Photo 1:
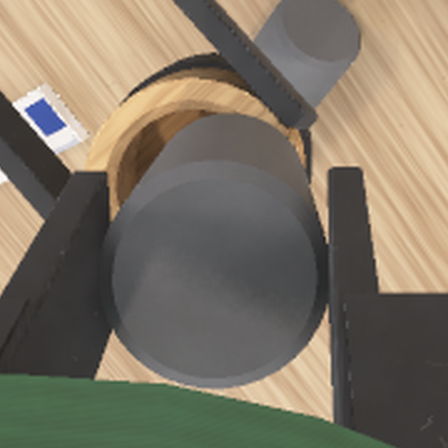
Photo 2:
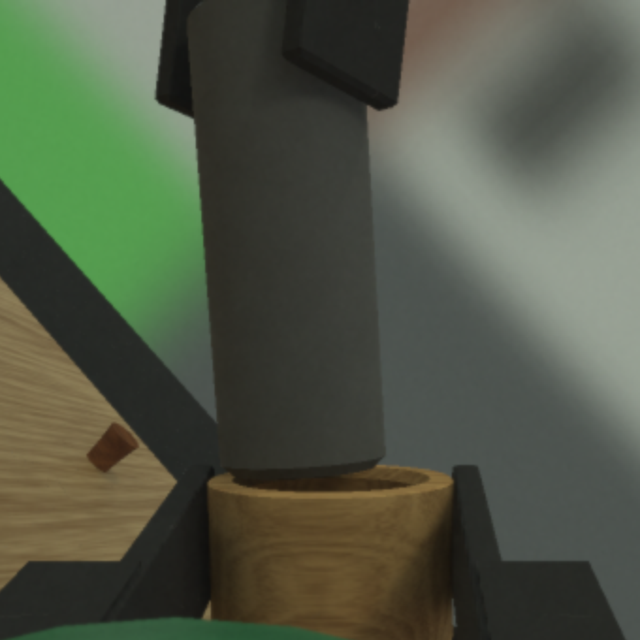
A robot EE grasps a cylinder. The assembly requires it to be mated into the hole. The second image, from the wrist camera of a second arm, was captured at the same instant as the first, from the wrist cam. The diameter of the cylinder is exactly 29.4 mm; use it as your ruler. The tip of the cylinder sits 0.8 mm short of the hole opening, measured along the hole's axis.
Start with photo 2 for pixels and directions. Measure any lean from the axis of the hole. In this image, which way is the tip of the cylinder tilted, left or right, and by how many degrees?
Right, 3 degrees
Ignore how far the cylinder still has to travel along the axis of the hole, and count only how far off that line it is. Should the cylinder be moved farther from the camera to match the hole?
No
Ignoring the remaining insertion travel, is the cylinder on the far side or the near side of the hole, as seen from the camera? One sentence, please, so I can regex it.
It is on the far side.
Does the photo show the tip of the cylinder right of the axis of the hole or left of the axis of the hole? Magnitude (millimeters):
5 mm left
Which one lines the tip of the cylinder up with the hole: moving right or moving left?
right
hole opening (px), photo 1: x=193, y=189
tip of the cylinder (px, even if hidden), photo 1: x=230, y=189
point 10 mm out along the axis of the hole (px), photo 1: x=188, y=198
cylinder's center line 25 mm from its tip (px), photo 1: x=226, y=210
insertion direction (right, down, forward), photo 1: [-0.02, -0.14, 0.99]
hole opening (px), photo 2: x=331, y=477
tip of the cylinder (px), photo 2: x=304, y=470
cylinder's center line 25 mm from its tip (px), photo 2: x=295, y=329
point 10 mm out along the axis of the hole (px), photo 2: x=331, y=420
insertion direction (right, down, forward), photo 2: [0.00, 0.99, 0.12]
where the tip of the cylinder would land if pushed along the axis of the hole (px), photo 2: x=304, y=474
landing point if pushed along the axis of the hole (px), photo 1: x=230, y=188
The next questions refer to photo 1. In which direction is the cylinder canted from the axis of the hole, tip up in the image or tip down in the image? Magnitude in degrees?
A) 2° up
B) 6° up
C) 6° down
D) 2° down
D
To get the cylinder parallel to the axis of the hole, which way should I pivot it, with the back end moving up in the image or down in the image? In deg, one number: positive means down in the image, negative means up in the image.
2
